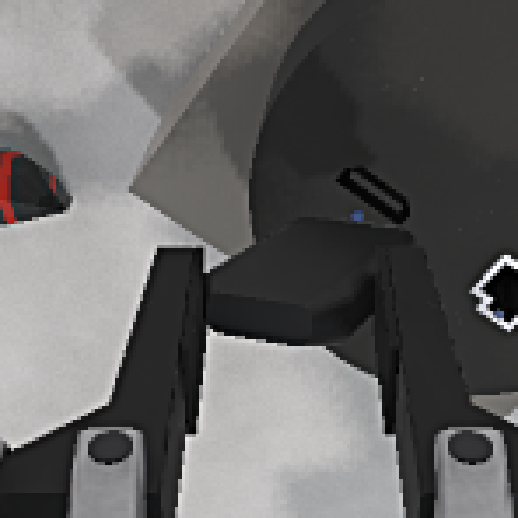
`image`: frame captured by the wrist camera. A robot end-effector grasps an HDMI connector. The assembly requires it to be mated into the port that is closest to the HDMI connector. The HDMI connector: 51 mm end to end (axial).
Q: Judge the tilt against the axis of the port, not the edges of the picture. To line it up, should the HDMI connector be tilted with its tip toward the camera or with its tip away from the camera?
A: Tilt it 14° with its tip toward the camera.

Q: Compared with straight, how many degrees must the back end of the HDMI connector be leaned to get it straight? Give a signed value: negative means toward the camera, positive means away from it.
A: +14°

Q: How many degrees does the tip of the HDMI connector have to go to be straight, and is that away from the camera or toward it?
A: 14°, toward the camera

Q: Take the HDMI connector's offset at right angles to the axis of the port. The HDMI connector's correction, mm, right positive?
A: 1 mm

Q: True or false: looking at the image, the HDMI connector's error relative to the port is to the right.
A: False

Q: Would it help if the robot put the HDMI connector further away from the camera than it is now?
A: No

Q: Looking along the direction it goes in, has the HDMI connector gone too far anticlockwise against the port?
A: Yes

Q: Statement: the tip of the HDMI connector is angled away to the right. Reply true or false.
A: true
